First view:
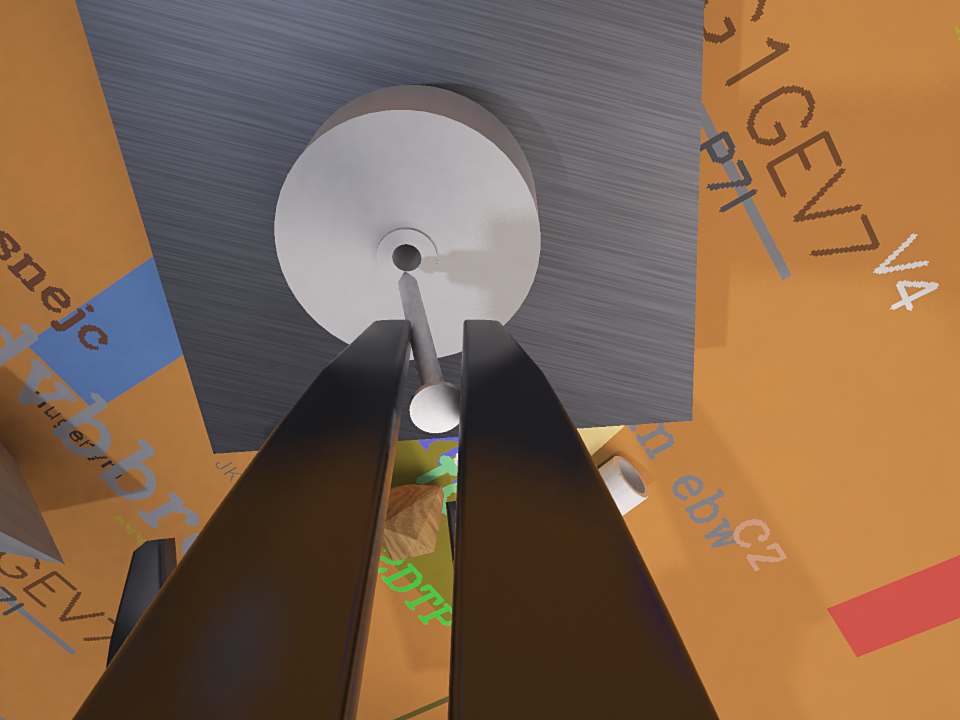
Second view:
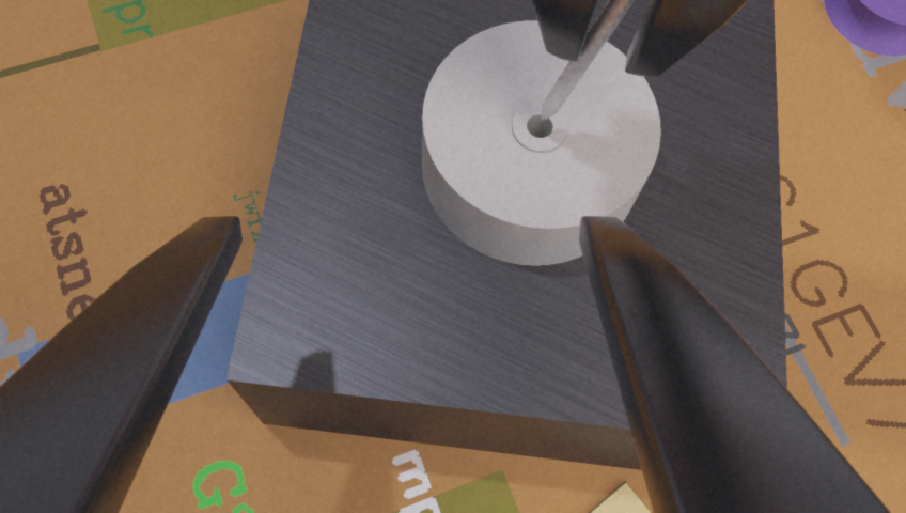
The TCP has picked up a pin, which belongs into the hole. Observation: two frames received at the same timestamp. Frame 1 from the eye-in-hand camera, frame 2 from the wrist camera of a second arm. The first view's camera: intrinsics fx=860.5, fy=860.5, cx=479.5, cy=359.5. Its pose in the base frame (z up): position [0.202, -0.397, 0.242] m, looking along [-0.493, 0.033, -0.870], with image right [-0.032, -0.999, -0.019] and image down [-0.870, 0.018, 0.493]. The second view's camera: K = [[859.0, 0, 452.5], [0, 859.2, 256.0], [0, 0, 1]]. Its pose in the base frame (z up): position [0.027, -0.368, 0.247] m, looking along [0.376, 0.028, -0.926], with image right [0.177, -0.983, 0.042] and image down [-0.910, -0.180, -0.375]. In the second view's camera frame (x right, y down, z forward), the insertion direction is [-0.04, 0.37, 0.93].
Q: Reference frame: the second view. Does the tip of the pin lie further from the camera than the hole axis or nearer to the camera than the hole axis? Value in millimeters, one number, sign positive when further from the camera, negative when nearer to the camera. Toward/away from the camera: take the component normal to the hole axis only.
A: -1.3

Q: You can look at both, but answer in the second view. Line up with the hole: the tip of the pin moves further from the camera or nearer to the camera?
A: further

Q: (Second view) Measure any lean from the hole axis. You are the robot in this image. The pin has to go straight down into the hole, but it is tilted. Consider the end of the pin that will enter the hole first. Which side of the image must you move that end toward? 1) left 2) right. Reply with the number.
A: 2

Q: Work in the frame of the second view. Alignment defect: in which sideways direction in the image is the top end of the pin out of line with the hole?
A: Right

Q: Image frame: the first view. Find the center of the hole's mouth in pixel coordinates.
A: (406, 257)

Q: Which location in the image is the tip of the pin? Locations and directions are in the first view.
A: (404, 272)

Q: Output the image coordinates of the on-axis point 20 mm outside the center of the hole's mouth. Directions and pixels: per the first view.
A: (396, 299)

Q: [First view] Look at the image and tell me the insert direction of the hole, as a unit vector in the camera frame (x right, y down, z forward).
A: [0.02, -0.49, 0.87]

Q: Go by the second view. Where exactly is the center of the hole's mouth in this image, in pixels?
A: (539, 126)

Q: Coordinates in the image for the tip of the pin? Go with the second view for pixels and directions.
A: (542, 120)

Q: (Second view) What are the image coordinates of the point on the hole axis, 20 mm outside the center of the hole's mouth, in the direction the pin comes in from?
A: (553, 76)

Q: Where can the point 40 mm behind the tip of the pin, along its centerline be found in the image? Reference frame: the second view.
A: (612, 12)

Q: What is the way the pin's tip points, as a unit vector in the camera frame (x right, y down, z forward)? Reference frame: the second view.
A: [-0.23, 0.34, 0.91]

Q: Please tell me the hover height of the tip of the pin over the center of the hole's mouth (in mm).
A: 4.8 mm

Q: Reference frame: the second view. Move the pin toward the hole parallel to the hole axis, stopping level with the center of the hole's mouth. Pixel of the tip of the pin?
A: (539, 131)

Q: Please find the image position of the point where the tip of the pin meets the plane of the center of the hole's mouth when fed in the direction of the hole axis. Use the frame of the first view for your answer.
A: (407, 263)
